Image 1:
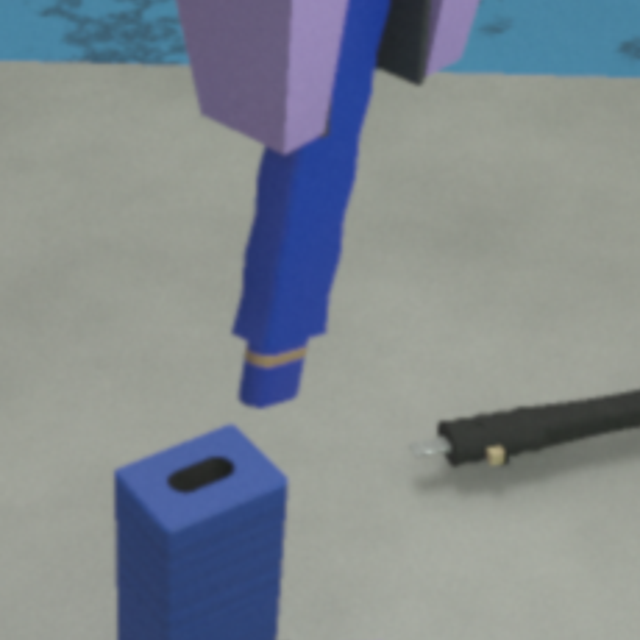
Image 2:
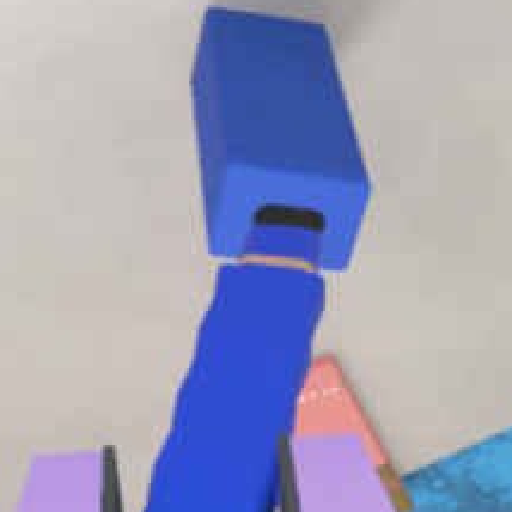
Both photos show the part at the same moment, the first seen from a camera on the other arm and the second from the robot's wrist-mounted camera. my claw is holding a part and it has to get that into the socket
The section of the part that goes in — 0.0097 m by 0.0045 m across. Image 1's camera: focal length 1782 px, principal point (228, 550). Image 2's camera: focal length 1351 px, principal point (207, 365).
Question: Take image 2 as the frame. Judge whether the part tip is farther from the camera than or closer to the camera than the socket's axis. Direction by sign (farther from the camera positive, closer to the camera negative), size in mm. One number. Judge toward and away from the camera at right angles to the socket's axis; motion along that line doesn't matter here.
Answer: -9.4
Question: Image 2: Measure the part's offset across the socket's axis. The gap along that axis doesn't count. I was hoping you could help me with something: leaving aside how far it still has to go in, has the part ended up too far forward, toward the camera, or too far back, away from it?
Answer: forward
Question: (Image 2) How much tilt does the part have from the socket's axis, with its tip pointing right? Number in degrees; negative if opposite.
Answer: 17
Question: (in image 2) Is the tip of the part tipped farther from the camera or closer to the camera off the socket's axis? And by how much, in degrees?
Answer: closer, 3°
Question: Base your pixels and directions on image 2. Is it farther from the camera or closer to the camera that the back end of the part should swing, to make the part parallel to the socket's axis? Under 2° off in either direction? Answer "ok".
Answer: closer
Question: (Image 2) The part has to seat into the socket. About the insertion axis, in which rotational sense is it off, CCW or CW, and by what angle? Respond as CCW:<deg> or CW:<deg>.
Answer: CCW:14
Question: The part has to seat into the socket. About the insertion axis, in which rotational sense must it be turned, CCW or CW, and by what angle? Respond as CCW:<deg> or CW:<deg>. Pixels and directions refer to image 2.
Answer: CW:14
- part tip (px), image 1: (267, 397)
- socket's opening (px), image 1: (201, 474)
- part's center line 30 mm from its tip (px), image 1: (308, 169)
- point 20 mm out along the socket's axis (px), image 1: (204, 358)
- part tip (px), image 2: (285, 239)
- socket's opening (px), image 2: (289, 221)
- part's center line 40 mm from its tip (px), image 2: (213, 493)
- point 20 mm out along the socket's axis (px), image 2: (306, 310)
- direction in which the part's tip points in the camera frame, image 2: [0.22, -0.70, 0.68]
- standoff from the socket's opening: 17.7 mm
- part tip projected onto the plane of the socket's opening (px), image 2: (271, 164)
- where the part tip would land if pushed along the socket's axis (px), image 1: (261, 499)
